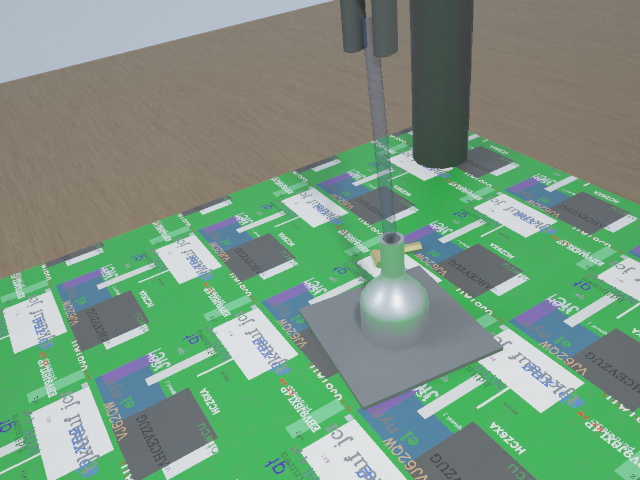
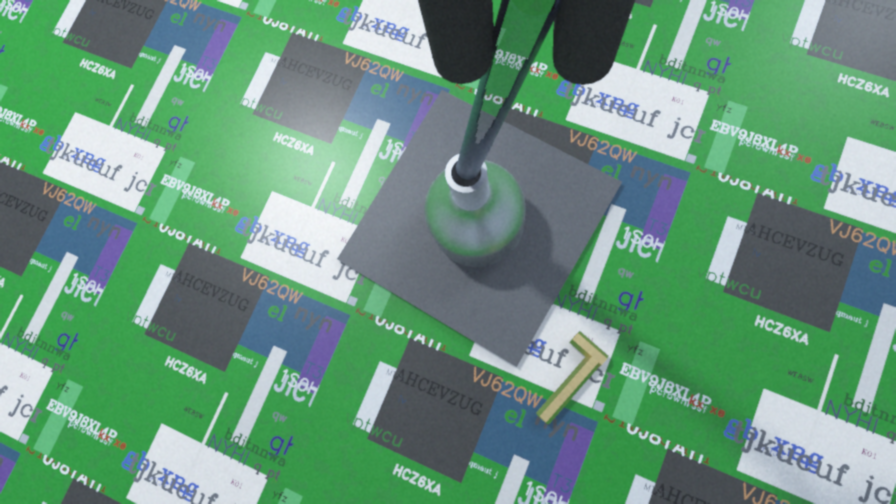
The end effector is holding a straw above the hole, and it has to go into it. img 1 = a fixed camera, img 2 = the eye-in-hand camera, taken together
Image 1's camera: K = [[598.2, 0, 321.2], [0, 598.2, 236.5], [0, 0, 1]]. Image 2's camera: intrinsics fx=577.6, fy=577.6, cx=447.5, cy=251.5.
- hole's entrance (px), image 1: (391, 238)
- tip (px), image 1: (389, 234)
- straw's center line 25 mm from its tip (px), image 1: (386, 203)
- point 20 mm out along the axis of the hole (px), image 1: (390, 216)
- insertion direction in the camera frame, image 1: [0.10, 0.82, 0.56]
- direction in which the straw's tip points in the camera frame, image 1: [0.13, 0.91, 0.38]
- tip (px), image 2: (467, 167)
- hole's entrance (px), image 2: (466, 172)
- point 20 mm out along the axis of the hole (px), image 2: (462, 156)
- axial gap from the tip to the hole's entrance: 0.40 cm
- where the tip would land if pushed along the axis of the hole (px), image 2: (468, 170)
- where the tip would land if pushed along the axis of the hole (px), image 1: (390, 238)
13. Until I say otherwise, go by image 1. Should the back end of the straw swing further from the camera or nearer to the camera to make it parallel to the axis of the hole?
nearer
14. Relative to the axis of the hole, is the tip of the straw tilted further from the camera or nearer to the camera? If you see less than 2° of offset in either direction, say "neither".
nearer
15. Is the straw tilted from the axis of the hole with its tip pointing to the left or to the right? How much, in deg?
right, 3°
